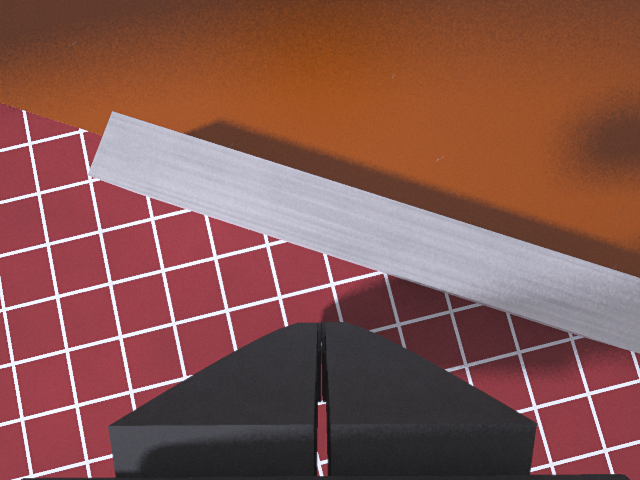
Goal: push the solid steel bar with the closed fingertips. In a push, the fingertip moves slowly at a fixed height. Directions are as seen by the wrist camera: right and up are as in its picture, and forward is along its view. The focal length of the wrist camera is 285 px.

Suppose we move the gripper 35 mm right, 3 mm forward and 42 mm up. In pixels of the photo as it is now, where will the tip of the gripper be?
[417, 223]

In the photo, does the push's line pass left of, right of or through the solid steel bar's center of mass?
Right of it

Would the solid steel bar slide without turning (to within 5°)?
No
